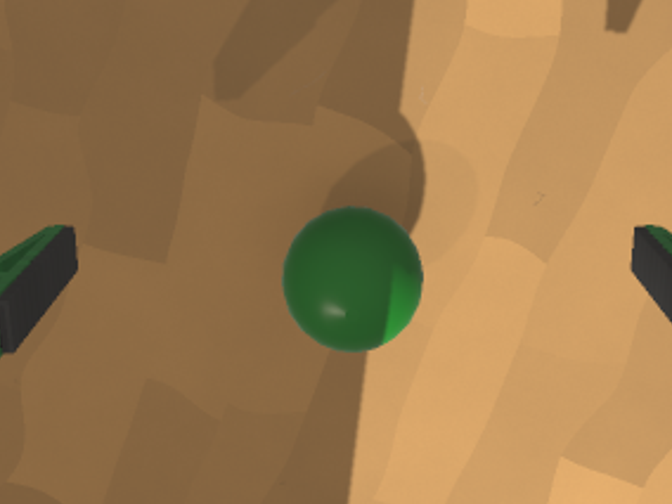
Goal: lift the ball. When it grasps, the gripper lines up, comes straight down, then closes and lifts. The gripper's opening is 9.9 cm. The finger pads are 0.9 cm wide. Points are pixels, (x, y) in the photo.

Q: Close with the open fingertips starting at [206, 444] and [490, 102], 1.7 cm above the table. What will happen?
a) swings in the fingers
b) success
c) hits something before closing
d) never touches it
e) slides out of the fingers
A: b
